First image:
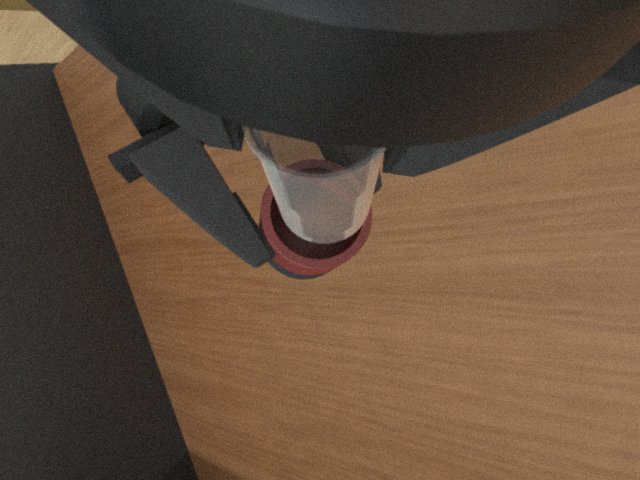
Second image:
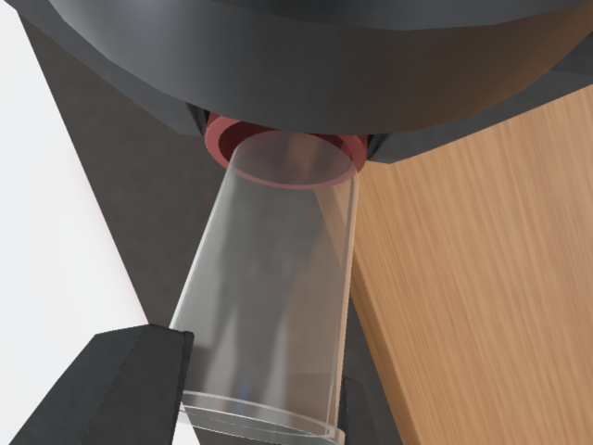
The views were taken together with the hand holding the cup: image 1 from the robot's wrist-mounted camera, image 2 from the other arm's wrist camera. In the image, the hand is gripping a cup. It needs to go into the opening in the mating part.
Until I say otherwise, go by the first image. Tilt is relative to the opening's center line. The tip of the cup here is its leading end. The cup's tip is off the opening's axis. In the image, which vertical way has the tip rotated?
Down

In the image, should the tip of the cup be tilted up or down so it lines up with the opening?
up

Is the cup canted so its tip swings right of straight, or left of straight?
Right

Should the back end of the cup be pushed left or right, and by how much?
Right, 11°

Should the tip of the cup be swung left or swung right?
It should be swung left.

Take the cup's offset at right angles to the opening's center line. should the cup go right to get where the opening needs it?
no

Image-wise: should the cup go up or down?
Down

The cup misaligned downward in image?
No
